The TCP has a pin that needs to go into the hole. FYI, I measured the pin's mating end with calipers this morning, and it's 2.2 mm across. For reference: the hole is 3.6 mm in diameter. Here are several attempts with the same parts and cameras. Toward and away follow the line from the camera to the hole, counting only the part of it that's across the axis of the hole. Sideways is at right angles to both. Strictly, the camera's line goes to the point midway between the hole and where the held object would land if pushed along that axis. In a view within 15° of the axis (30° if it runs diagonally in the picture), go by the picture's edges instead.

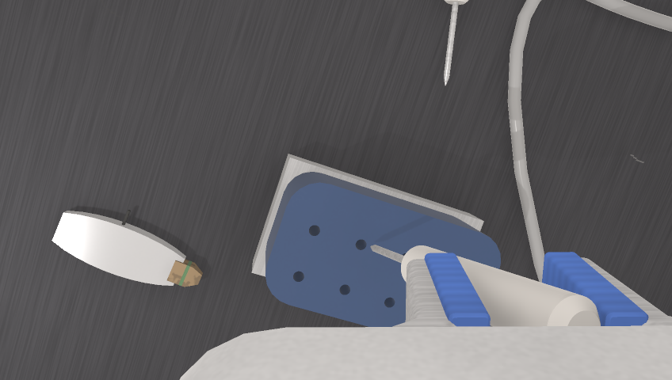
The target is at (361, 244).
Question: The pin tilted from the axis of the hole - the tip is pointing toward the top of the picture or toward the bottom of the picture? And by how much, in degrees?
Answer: 6° down

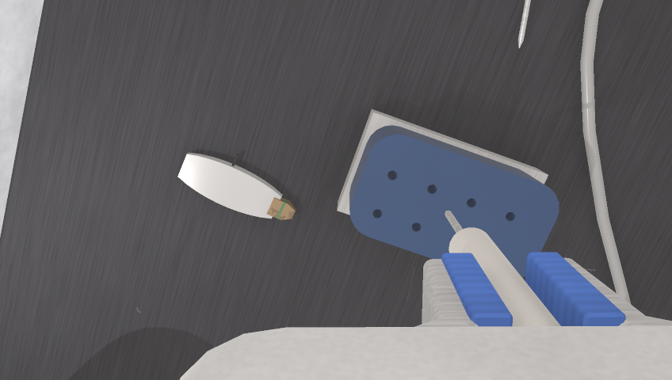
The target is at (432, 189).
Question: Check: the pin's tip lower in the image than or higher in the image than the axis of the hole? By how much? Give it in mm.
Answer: 0 mm
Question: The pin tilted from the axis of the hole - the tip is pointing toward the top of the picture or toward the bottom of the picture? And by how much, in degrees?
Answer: 0°

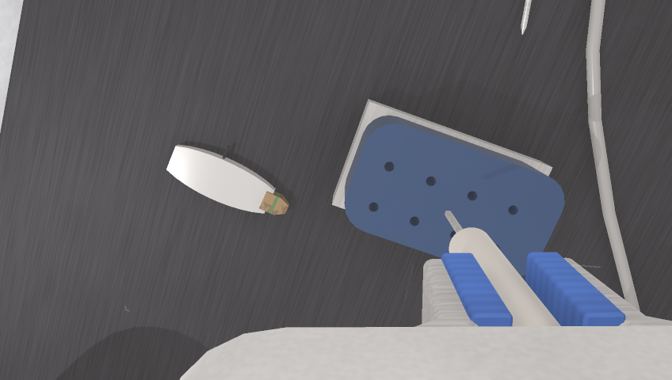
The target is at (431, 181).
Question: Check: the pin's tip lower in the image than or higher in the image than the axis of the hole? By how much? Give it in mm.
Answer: 5 mm lower
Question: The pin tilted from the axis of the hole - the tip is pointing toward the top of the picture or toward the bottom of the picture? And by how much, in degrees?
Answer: 0°

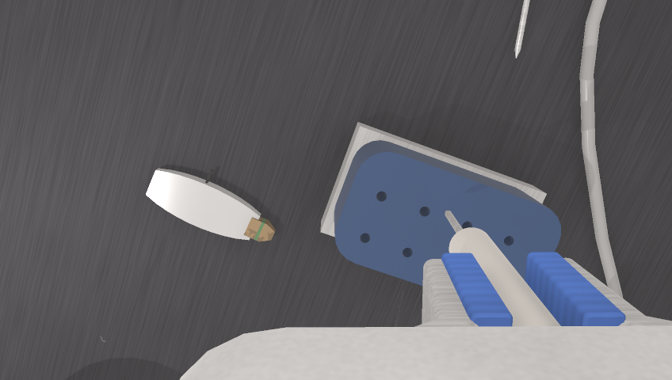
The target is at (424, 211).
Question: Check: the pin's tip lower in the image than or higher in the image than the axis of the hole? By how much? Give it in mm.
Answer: 3 mm higher
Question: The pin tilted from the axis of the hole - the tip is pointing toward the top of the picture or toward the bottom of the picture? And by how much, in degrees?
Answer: 0°

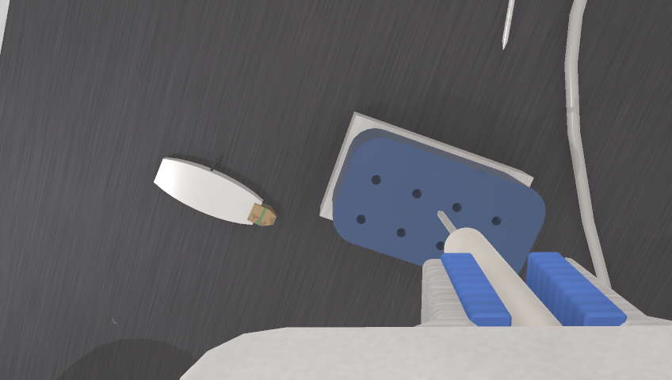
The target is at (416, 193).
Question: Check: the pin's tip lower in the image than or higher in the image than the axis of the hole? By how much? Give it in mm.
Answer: 0 mm
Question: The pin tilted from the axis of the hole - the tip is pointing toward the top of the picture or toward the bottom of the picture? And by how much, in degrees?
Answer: 0°

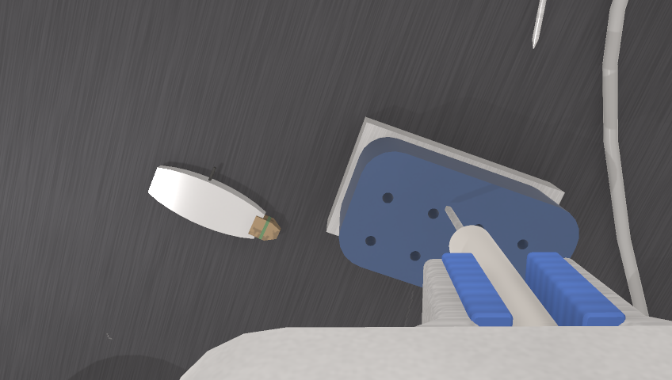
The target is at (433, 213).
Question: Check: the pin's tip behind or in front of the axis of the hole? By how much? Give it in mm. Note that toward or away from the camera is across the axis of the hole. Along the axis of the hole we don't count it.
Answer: 1 mm in front
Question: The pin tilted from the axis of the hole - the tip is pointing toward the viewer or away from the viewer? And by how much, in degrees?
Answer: 0°
